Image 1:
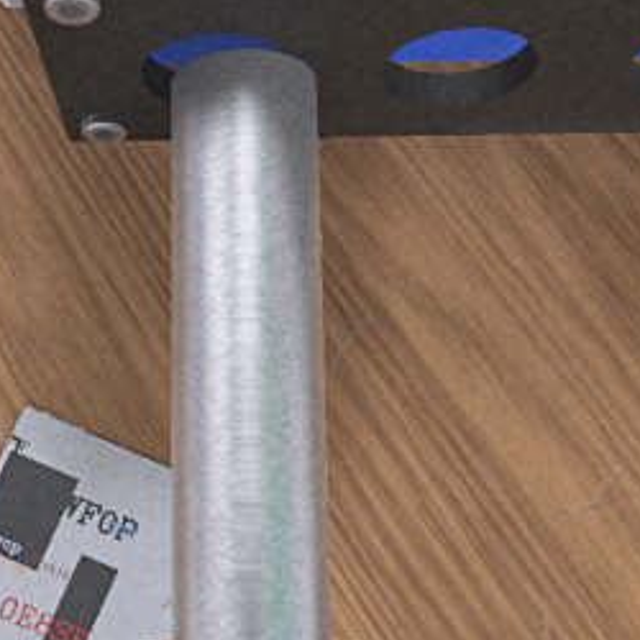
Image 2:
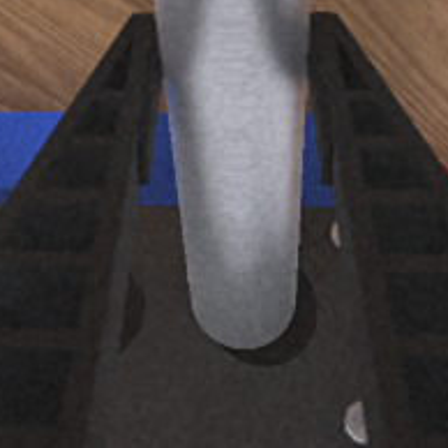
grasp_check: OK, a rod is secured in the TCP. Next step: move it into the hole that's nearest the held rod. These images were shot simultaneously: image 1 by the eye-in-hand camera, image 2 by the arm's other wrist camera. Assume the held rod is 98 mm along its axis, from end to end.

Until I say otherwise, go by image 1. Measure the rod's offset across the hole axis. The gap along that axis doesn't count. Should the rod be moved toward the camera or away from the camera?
toward the camera
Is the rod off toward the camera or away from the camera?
away from the camera
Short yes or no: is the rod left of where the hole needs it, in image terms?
No
